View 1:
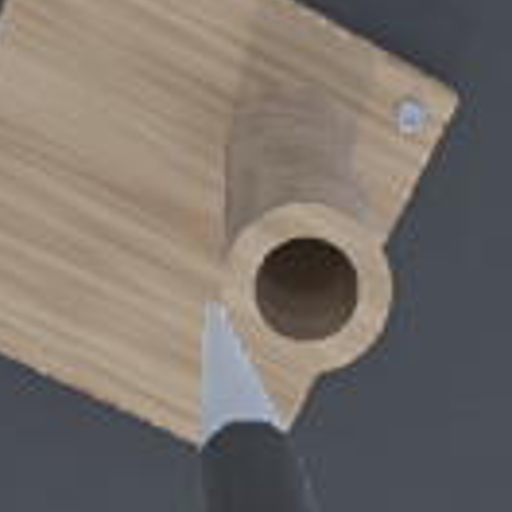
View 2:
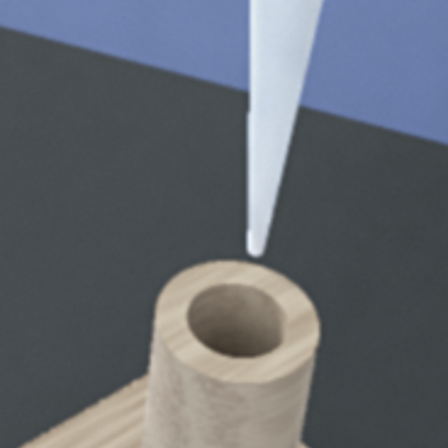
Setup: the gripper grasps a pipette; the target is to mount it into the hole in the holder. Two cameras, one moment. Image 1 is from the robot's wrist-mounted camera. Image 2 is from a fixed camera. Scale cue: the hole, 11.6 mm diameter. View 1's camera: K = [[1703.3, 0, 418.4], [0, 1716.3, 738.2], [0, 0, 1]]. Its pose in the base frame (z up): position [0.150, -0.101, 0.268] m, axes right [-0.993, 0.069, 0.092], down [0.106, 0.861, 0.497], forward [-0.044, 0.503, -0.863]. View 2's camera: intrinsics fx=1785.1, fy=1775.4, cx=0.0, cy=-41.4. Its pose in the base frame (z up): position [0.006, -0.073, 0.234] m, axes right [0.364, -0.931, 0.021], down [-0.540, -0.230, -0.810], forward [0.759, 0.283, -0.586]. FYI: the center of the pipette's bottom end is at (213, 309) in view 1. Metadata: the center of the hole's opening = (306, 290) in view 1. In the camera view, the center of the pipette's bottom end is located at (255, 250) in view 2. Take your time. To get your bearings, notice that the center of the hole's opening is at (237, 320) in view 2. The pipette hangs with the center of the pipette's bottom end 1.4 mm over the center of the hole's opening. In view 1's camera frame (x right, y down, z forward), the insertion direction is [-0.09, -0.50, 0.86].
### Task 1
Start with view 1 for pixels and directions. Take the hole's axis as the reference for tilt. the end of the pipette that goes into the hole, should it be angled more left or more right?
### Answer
right
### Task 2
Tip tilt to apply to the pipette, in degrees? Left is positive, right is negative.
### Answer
-4.4°
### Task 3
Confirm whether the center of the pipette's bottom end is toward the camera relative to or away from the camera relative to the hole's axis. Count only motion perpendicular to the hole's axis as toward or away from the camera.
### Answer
Away
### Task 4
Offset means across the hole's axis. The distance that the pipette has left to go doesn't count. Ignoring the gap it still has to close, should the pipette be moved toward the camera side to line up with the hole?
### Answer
Yes
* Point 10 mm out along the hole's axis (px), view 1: (310, 316)
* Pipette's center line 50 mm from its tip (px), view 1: (251, 477)
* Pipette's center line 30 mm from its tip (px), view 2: (278, 65)
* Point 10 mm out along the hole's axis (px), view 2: (246, 258)
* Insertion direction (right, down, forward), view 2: [-0.02, 0.81, 0.59]
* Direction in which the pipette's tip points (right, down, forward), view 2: [0.01, 0.77, 0.64]
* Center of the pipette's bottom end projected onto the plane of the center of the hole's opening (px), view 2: (254, 258)
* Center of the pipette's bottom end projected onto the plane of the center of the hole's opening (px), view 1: (213, 305)
